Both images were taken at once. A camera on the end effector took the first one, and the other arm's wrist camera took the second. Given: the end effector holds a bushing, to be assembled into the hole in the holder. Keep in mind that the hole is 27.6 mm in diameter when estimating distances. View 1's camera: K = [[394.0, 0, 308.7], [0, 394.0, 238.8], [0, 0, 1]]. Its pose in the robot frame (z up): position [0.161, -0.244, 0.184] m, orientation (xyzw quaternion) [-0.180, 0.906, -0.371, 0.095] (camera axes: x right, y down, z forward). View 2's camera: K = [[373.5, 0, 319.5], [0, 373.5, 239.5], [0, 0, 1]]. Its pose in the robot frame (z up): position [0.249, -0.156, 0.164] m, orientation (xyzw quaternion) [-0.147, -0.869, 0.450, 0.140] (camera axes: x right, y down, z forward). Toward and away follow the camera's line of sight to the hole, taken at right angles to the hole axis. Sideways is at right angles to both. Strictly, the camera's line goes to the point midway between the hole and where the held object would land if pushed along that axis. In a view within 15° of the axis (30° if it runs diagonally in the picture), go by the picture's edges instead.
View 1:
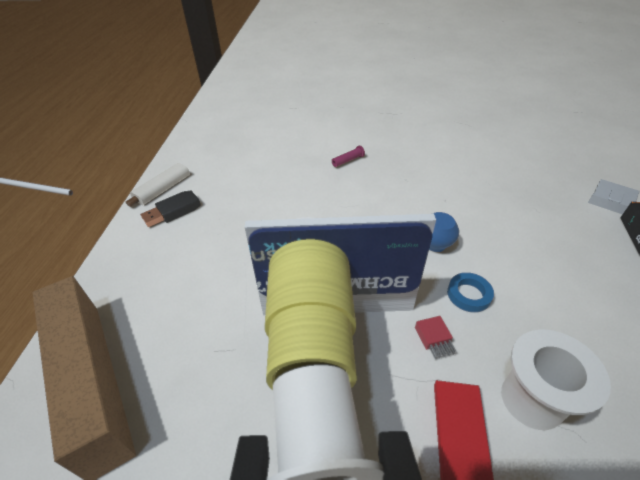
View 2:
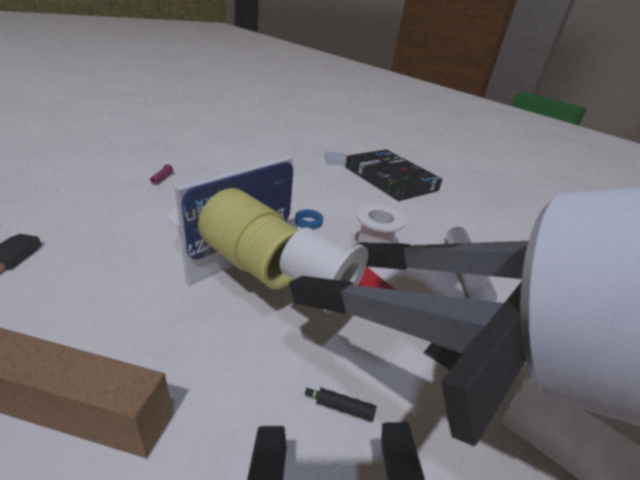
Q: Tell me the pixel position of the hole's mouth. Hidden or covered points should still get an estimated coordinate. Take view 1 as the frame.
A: [311, 380]
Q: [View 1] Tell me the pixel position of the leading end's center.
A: [311, 383]
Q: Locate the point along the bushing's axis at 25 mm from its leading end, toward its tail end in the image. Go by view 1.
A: [321, 462]
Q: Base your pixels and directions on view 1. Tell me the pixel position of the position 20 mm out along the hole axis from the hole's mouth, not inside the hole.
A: [312, 437]
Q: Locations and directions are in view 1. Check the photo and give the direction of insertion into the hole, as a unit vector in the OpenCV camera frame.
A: [-0.01, -0.71, 0.71]
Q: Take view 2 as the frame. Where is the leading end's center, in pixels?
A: [297, 251]
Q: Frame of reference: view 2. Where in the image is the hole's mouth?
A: [288, 261]
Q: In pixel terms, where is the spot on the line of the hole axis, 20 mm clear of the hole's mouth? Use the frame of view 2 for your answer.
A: [315, 280]
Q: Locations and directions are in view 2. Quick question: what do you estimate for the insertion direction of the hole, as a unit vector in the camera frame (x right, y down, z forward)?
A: [-0.72, -0.45, 0.52]
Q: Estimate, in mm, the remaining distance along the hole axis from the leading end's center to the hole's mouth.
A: 6 mm
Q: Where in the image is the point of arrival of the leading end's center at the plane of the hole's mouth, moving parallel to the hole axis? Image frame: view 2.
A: [289, 246]
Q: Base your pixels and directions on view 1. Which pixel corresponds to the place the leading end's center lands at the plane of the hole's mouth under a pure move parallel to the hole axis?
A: [310, 368]
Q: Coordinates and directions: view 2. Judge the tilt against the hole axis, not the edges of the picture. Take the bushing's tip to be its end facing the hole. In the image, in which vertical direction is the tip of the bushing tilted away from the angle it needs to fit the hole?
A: Down
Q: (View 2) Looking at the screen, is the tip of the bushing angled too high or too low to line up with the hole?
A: Too low
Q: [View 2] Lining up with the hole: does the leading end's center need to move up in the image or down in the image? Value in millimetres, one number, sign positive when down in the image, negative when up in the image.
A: 7
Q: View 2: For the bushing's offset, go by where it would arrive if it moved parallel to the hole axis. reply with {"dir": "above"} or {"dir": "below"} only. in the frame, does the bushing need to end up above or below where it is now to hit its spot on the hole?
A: {"dir": "below"}
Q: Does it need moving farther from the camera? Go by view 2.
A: Yes.
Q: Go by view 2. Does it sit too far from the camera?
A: No.
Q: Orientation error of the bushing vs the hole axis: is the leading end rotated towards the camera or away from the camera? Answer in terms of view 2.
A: towards
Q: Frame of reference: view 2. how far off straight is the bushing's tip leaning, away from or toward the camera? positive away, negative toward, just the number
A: -6°
